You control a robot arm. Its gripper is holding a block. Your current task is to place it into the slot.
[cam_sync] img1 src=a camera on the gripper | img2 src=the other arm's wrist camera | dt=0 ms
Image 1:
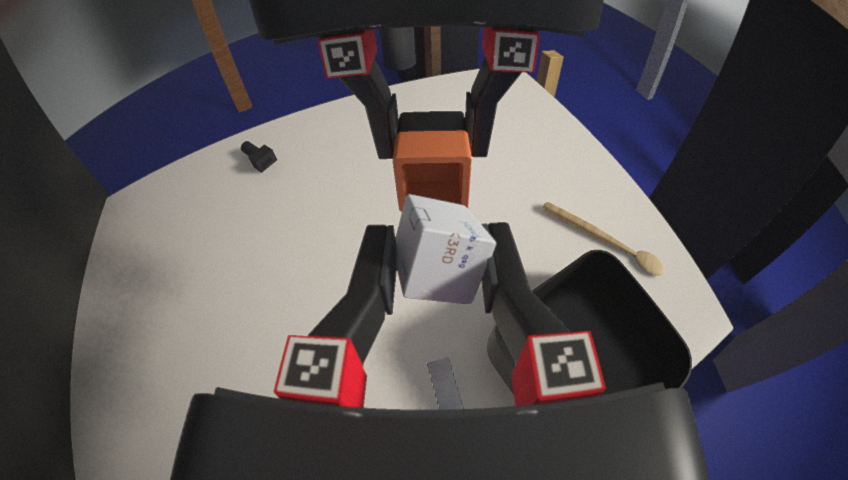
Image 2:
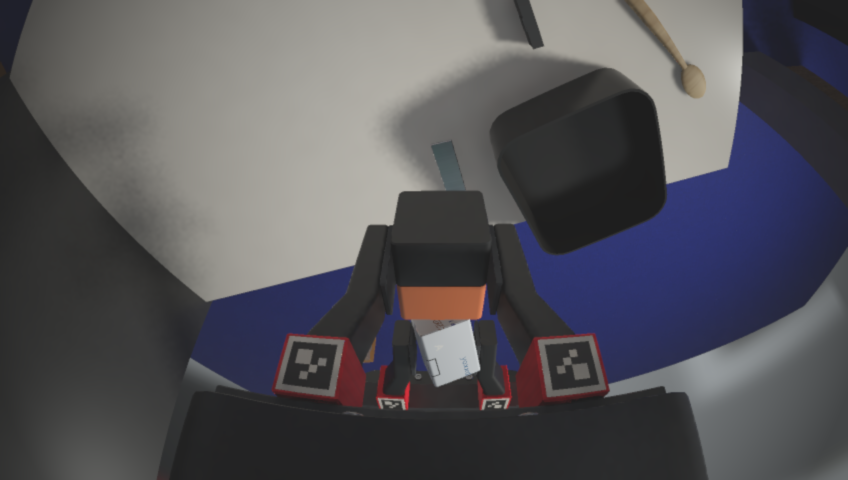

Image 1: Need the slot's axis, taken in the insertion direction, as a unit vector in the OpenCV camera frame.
[0.02, -0.77, 0.64]
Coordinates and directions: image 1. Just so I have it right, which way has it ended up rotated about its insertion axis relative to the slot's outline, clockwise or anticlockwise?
Clockwise
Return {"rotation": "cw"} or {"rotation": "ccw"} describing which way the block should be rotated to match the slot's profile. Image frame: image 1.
{"rotation": "ccw"}
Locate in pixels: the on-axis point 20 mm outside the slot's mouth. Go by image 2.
(441, 318)
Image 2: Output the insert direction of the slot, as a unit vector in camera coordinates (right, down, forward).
[-0.04, -0.77, -0.64]
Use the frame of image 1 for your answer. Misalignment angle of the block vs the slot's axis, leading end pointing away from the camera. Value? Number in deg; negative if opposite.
24
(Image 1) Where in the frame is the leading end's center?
(428, 228)
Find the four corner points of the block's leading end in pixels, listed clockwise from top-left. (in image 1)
(407, 195), (465, 206), (447, 258), (393, 250)
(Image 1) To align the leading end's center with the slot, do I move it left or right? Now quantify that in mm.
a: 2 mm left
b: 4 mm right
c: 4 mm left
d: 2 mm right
d
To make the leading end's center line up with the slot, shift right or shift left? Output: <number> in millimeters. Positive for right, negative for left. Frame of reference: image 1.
2
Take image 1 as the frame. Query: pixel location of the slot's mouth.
(432, 186)
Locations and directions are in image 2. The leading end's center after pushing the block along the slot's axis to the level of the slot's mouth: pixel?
(437, 285)
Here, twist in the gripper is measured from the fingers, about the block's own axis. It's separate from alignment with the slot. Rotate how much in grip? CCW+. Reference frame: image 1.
+17°
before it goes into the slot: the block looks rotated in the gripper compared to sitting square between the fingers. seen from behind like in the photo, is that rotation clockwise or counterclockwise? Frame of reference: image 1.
clockwise
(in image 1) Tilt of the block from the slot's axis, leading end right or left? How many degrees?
left, 12°
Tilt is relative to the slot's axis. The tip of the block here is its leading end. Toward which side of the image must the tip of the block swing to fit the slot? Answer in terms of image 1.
Right
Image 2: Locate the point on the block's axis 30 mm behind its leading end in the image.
(450, 364)
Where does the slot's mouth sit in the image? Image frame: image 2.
(441, 289)
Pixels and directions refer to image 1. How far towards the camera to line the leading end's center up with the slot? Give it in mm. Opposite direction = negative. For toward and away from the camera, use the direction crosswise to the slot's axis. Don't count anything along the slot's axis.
3
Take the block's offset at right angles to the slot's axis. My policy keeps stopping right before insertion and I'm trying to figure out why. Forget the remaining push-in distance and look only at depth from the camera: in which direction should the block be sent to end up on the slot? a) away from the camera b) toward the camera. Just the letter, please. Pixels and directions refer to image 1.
b
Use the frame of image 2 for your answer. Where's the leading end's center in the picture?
(437, 316)
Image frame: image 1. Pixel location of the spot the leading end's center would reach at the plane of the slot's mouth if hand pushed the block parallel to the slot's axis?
(429, 191)
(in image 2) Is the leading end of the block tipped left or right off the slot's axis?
left
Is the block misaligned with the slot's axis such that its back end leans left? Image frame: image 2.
no
